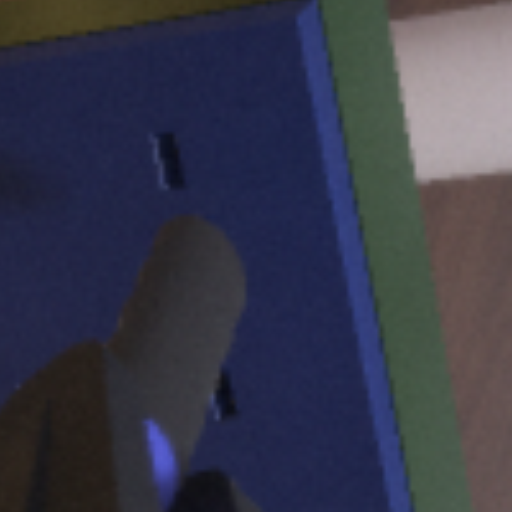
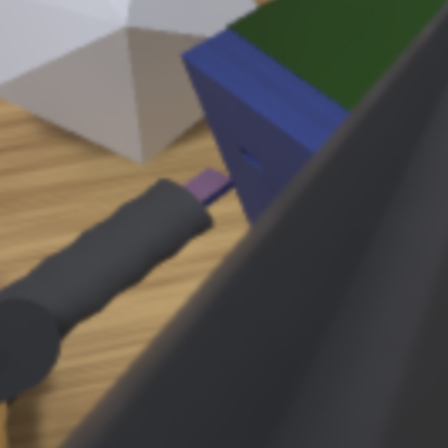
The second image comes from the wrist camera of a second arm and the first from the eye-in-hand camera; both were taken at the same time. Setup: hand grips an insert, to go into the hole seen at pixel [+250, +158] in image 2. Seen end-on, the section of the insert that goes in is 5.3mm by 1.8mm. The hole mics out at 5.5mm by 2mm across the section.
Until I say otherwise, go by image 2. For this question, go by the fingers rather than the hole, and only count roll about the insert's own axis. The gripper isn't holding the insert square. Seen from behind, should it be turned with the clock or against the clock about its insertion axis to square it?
It should be turned against the clock.

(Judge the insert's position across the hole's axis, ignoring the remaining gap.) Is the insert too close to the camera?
Yes.

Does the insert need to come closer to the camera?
No.

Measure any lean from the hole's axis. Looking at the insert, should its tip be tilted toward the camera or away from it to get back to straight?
toward

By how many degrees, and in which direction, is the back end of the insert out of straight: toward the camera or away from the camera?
8°, toward the camera

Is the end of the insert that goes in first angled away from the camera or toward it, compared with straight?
away

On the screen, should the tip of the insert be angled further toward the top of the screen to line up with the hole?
No
